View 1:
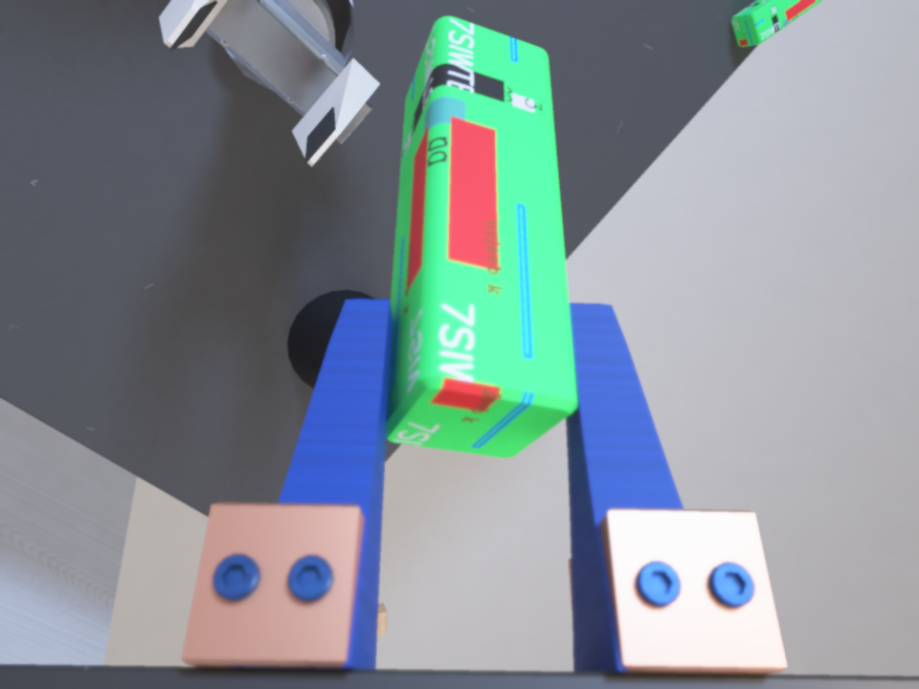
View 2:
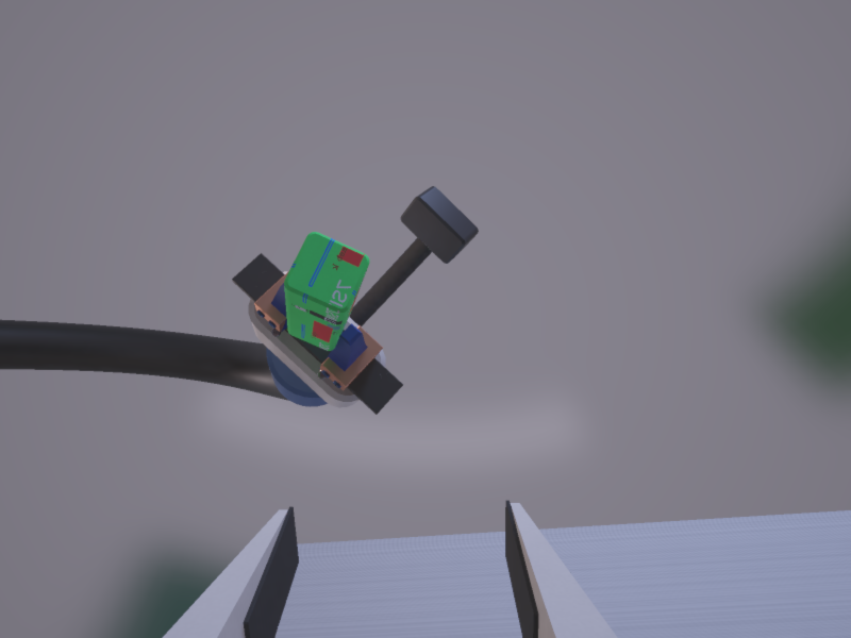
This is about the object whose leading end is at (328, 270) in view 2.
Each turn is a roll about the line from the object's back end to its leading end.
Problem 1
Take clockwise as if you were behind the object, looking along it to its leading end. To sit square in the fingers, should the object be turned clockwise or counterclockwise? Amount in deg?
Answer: 20 degrees counterclockwise
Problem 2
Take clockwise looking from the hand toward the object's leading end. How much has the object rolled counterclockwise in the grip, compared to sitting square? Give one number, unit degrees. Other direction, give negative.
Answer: -20
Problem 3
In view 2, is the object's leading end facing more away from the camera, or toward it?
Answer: Toward
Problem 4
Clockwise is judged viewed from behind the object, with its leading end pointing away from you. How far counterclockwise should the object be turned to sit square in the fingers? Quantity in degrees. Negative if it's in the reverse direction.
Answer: 20
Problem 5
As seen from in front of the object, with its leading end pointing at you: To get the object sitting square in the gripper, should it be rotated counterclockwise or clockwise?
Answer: Clockwise
